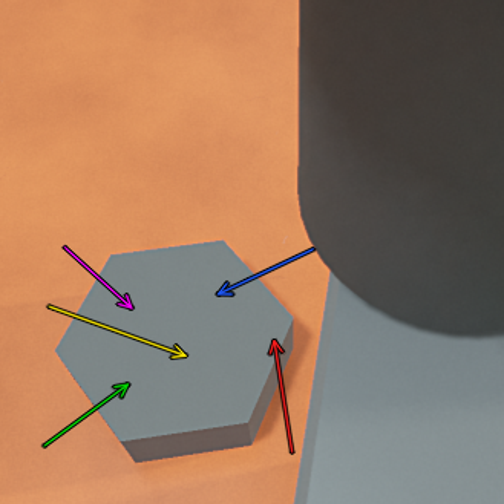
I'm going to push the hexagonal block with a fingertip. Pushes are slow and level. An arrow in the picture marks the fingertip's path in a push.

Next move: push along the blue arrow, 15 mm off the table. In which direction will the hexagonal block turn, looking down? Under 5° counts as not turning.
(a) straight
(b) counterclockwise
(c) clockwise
b

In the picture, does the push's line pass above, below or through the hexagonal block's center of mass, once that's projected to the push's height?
Above it

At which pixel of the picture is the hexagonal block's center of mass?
[180, 349]

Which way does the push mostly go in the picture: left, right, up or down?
left
